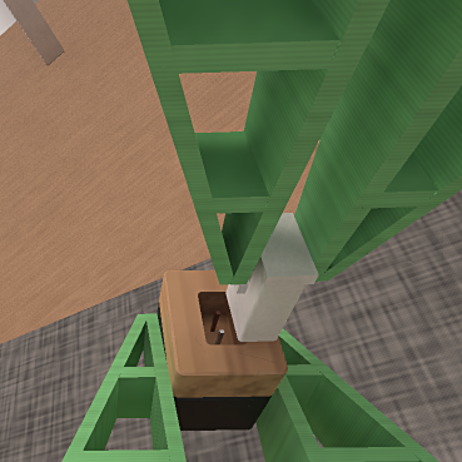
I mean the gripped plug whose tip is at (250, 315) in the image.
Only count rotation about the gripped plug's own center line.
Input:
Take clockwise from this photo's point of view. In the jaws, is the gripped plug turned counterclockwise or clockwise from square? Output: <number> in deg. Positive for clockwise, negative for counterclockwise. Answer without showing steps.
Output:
0
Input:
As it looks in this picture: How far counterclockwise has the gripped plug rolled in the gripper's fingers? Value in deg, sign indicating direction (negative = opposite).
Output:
0
